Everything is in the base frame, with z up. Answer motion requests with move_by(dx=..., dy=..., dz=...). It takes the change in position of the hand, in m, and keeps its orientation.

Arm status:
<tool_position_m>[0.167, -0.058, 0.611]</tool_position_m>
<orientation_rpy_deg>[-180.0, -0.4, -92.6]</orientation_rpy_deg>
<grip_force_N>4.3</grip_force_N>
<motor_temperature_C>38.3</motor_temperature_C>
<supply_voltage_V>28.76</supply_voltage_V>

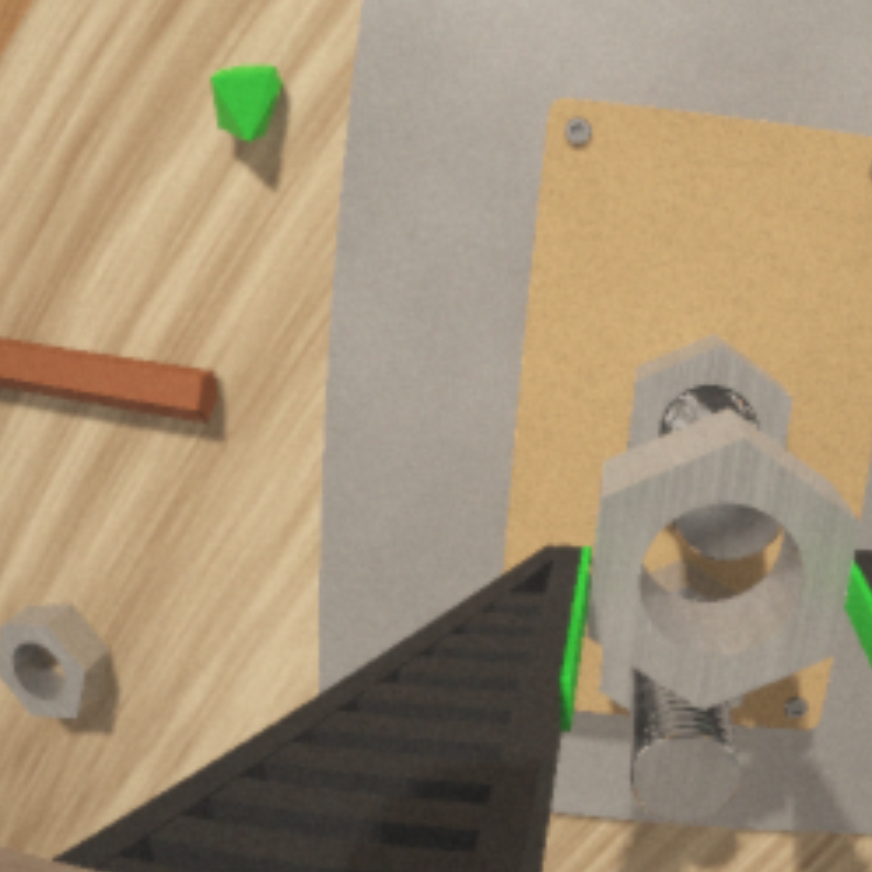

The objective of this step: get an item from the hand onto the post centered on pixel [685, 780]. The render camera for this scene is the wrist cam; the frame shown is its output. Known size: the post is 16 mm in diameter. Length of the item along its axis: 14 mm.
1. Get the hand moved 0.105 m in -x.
move_by(dx=-0.105, dy=0.000, dz=0.000)
